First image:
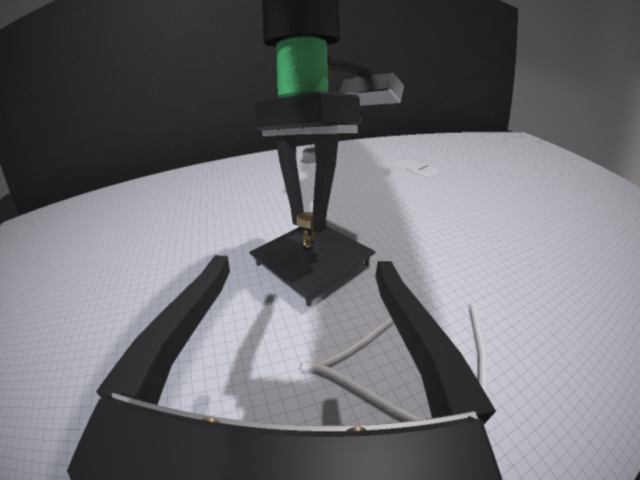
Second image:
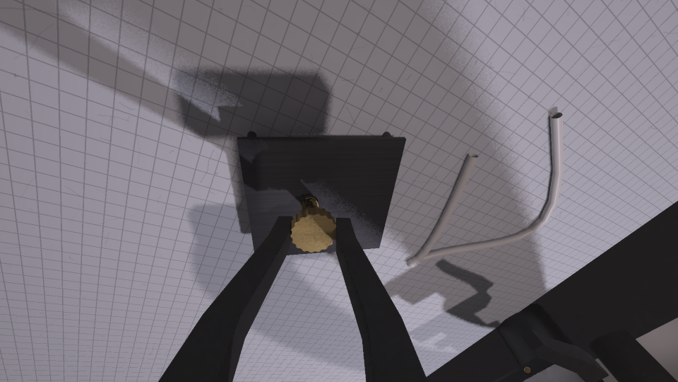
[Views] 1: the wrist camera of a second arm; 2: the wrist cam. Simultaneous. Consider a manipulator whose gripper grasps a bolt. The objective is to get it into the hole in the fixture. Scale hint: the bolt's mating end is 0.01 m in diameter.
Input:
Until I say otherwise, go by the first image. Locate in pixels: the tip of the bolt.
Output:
[307, 244]
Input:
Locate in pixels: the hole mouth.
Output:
[307, 247]
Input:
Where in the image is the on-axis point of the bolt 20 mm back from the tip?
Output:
[309, 226]
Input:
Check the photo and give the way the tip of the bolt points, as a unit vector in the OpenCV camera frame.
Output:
[-0.08, 0.90, 0.43]
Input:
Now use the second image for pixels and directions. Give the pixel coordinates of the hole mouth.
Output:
[309, 202]
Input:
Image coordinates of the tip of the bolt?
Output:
[309, 203]
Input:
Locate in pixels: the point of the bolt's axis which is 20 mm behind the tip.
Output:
[312, 221]
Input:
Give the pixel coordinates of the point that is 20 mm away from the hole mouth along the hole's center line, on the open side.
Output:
[312, 224]
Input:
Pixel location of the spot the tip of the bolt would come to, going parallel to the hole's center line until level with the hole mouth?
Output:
[309, 201]
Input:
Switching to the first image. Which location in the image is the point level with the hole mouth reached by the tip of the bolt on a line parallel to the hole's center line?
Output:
[308, 246]
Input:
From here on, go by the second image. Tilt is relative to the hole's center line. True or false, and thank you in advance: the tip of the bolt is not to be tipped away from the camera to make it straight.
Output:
True
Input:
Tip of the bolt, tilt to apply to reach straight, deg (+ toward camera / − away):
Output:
9°
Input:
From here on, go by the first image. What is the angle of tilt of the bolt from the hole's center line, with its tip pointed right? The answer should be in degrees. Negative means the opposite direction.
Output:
-7
